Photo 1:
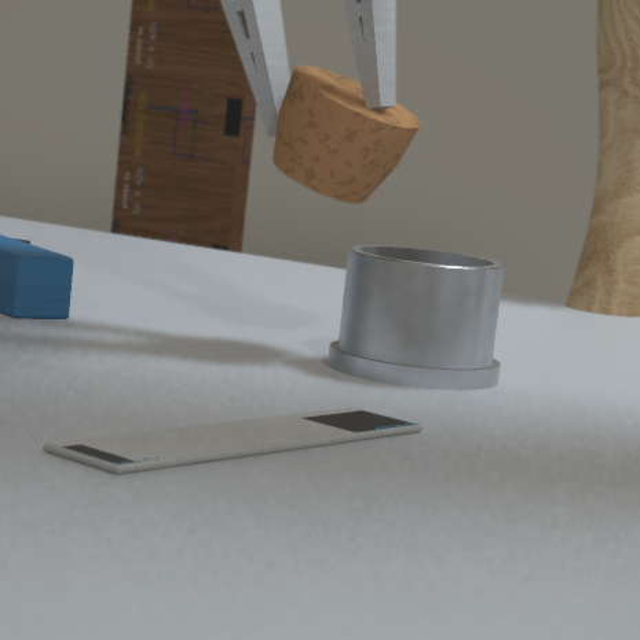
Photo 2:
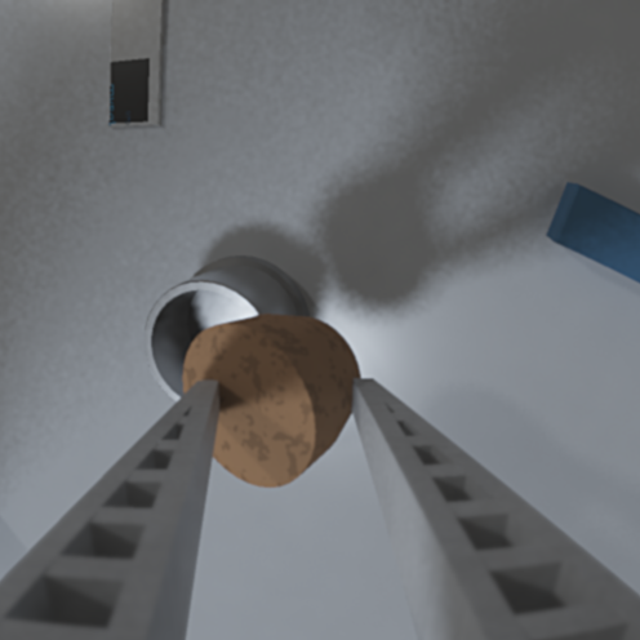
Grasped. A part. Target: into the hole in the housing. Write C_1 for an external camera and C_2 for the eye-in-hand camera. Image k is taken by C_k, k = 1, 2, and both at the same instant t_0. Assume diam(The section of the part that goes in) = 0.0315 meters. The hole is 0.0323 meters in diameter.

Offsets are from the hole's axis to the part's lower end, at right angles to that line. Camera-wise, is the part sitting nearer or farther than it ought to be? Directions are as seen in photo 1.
farther

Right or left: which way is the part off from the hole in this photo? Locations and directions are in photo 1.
It's off to the left.

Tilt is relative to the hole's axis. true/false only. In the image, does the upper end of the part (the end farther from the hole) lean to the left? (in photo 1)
false

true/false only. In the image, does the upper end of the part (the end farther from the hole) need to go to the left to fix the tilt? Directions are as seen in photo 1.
true

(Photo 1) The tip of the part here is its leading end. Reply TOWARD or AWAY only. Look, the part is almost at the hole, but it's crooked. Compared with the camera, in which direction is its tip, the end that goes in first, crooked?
AWAY

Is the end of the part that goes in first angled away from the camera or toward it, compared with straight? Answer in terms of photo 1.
away

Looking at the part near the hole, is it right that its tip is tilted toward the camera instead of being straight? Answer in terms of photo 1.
No
